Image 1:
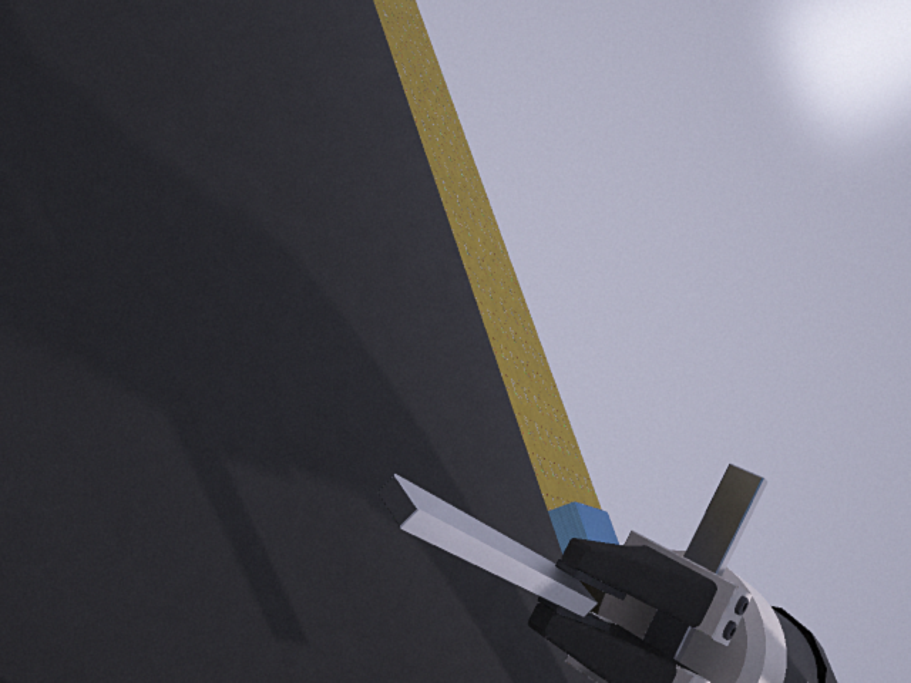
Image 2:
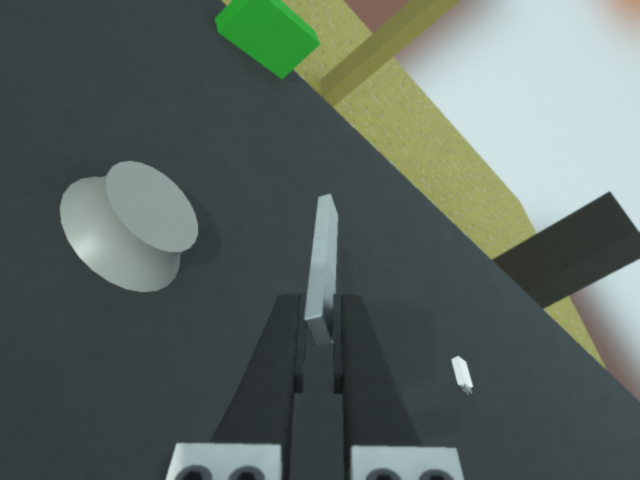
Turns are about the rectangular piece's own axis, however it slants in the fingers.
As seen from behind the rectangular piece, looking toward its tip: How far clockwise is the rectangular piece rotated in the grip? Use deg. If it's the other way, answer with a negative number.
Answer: -19

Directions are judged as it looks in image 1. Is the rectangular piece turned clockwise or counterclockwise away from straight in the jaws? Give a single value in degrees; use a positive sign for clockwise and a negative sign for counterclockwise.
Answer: 19
